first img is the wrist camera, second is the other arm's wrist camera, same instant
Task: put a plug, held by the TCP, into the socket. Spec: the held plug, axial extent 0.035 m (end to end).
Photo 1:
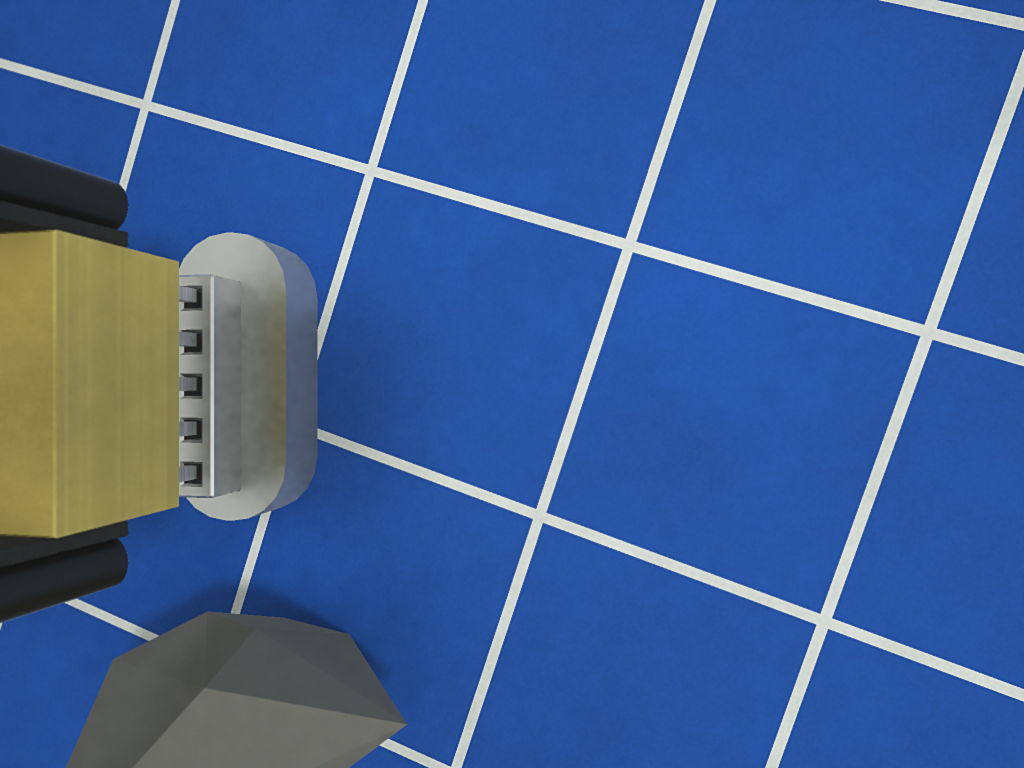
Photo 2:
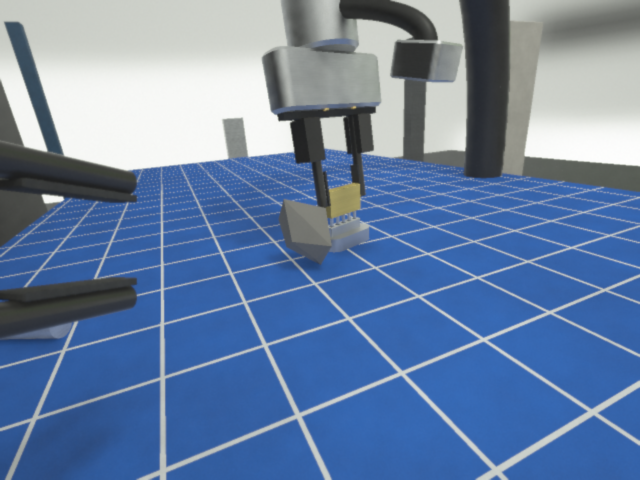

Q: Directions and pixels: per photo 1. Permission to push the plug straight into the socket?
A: Yes. It's lined up and straight, so push it straight in.
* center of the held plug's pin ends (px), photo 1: (190, 384)
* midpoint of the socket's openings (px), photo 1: (191, 386)
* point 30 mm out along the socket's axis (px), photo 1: (55, 386)
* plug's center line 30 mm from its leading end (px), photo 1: (54, 383)
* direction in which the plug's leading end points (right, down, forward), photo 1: [0.19, 0.00, 0.98]
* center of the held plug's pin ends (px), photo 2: (343, 221)
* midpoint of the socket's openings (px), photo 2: (343, 222)
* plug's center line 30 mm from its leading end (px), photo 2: (342, 192)
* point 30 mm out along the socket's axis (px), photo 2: (342, 192)
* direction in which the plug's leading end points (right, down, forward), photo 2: [0.07, 0.94, 0.35]
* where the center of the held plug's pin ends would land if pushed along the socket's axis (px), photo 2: (343, 222)
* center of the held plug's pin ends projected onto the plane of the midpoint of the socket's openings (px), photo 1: (191, 384)
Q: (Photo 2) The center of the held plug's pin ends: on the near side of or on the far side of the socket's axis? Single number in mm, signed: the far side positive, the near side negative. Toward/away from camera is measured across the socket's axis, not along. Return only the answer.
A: 0.3
